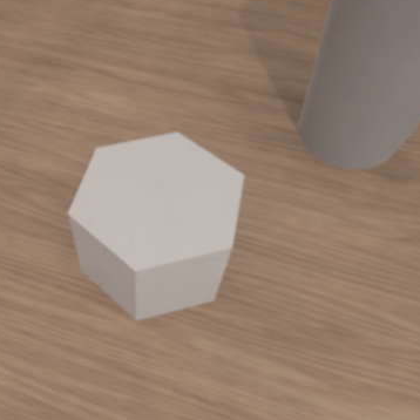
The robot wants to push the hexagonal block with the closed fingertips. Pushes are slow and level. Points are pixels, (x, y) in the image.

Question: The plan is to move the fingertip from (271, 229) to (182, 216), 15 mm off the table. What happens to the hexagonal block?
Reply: It slides, and turns counterclockwise by about 30° (seen from above).
